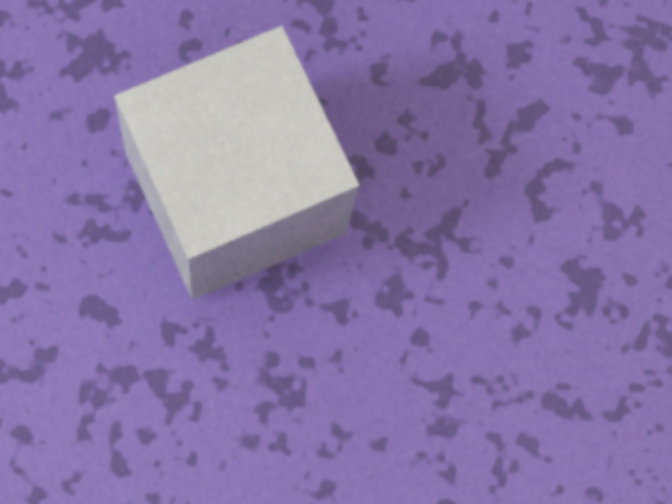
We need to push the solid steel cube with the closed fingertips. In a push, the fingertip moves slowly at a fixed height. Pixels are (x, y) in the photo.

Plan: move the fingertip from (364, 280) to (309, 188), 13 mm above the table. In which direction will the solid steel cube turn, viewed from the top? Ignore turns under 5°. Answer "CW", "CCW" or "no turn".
CCW

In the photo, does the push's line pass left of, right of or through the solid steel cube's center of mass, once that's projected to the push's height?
Right of it

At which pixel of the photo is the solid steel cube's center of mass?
(235, 168)

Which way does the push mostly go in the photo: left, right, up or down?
up
